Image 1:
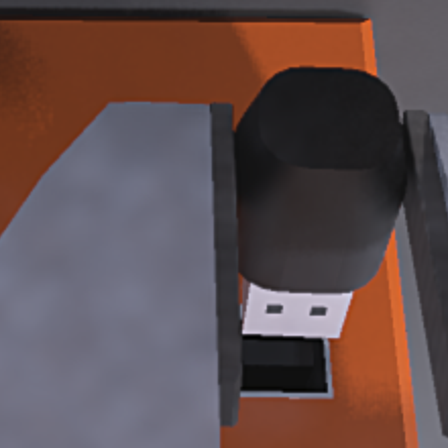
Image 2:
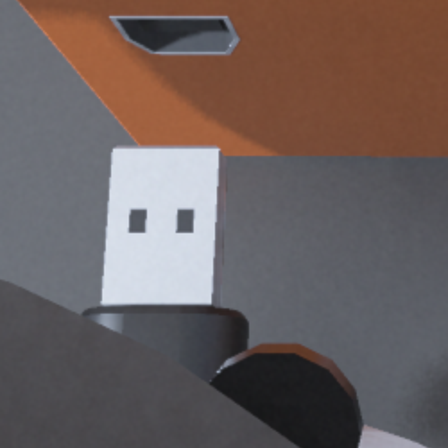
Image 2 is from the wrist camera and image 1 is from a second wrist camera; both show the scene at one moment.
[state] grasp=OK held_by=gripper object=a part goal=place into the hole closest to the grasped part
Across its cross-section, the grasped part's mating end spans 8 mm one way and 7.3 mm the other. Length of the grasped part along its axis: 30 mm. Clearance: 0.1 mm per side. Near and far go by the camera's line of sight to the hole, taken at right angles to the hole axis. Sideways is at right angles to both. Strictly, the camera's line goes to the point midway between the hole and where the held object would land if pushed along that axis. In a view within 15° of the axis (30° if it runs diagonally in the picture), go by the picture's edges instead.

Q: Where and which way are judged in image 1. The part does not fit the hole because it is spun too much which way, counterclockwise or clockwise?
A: clockwise
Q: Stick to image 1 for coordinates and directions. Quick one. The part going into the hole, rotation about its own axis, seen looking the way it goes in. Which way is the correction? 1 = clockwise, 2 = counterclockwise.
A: 2
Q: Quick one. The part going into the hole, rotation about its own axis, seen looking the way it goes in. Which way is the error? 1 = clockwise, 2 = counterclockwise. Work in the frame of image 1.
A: 1
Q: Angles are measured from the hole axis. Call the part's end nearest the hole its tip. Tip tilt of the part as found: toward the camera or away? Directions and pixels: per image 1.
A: As found, the tip is tilted 3° toward the camera.
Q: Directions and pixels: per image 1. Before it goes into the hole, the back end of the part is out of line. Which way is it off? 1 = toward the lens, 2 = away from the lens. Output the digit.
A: 2
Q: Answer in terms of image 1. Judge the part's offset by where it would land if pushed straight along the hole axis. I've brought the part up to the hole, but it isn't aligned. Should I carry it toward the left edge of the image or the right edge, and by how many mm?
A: The right edge, 1 mm
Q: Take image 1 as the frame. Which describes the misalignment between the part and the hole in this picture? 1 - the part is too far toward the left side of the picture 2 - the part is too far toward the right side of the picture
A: 1
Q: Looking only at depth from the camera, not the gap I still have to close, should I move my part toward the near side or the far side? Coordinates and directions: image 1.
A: Toward the near side.
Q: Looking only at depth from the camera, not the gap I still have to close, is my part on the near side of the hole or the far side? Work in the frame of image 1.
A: It's on the far side.
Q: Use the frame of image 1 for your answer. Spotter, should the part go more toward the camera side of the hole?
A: Yes
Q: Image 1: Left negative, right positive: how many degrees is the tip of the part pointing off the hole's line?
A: 2°
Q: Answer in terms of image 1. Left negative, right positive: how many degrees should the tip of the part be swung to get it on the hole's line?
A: -2°
